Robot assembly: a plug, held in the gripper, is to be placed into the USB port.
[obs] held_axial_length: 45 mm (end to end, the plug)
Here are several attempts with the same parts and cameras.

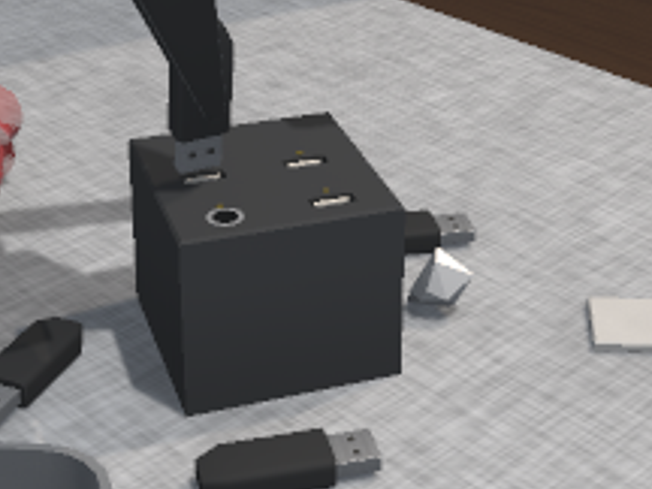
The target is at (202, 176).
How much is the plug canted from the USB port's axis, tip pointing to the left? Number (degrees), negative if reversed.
3
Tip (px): (197, 165)
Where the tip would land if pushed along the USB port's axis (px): (198, 178)

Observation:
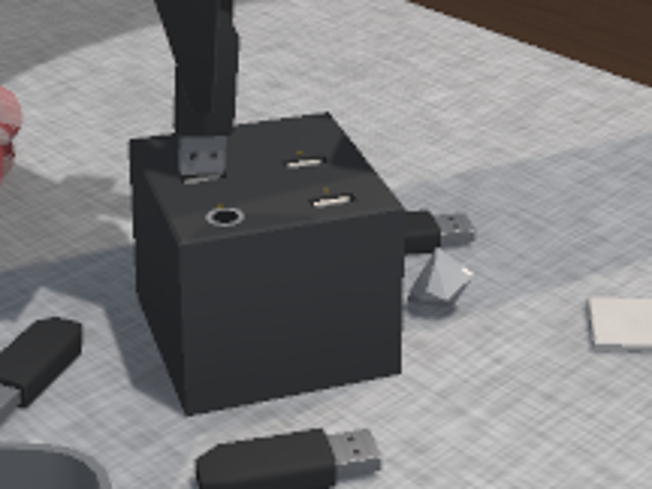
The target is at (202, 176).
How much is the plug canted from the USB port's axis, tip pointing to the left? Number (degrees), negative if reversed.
5
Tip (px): (200, 171)
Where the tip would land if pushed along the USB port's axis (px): (200, 173)

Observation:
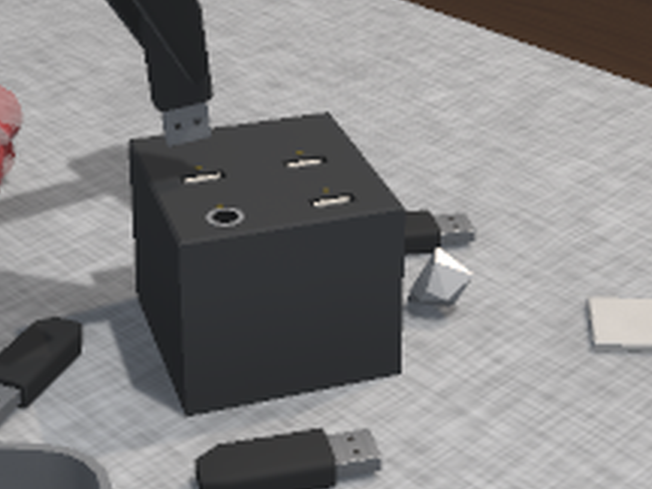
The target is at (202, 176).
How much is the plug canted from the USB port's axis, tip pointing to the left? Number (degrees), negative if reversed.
-5
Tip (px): (188, 138)
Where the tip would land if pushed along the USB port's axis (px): (190, 178)

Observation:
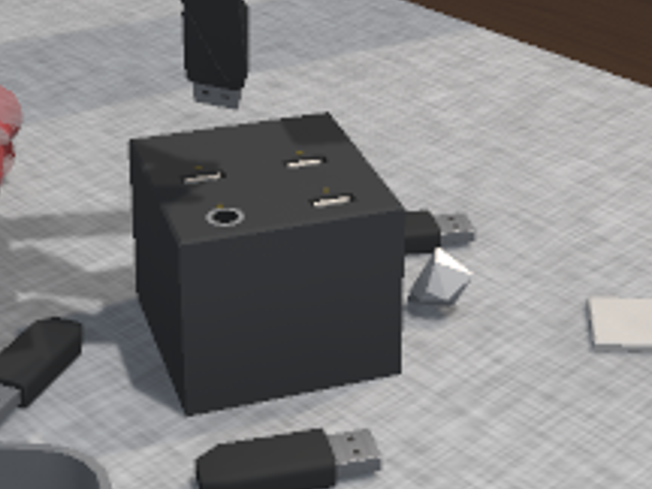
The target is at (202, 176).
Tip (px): (217, 99)
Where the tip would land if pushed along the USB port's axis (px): (219, 174)

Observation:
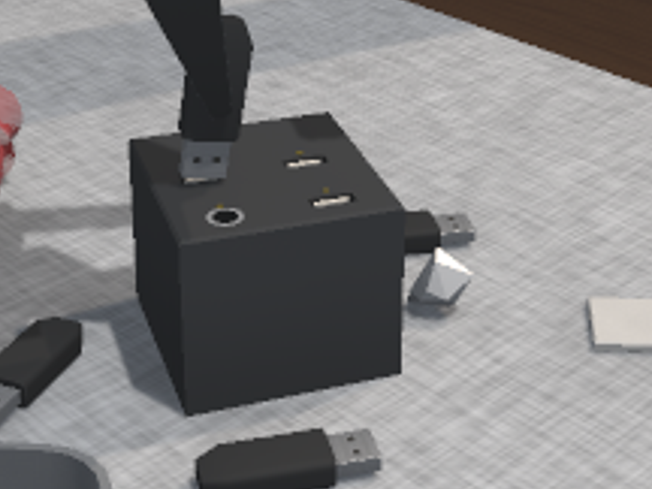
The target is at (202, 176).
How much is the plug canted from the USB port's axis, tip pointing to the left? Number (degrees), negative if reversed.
9
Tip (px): (202, 174)
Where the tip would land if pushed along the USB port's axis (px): (202, 183)

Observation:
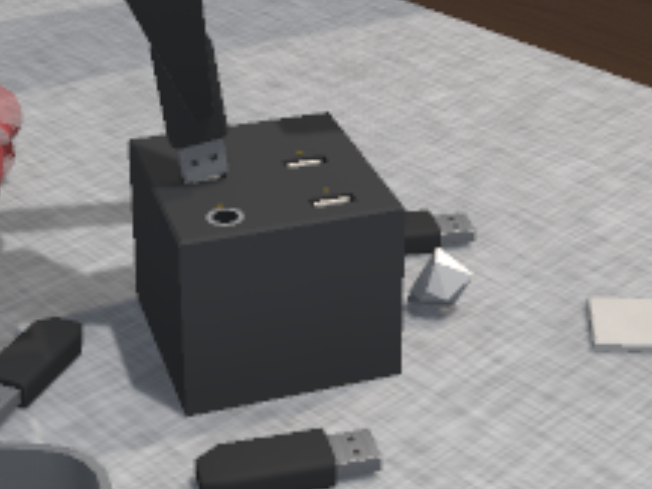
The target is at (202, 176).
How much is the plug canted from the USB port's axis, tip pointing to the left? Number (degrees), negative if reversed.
-8
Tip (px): (205, 174)
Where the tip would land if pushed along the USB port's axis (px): (205, 181)

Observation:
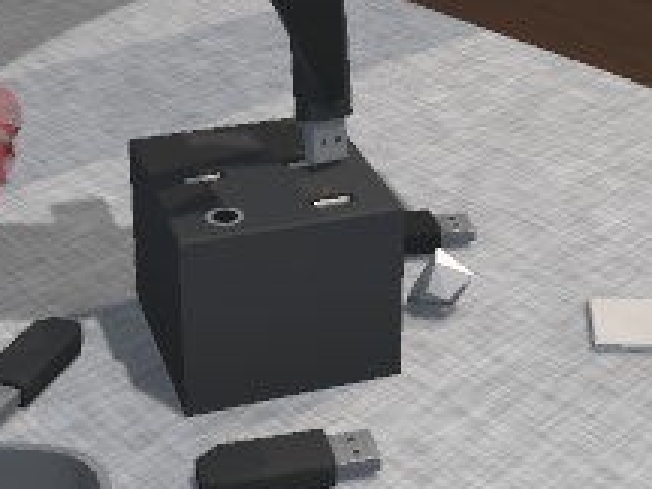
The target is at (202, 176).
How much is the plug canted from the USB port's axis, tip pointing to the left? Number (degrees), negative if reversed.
-3
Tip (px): (327, 160)
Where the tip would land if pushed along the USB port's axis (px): (327, 166)

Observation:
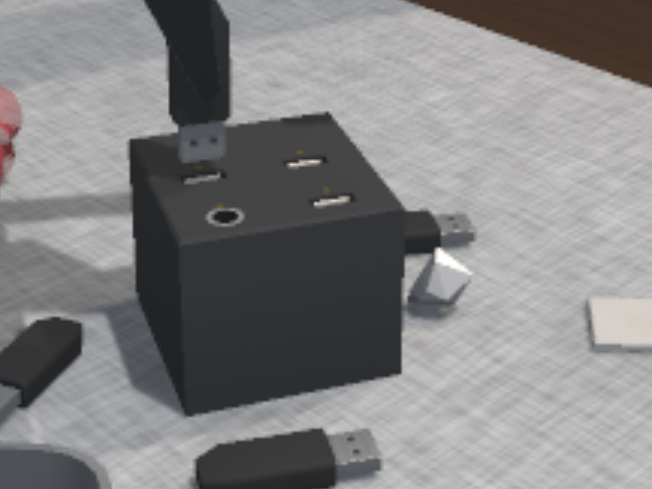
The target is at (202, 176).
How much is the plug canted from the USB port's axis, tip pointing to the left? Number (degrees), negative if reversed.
0
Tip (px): (202, 157)
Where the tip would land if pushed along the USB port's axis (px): (202, 176)
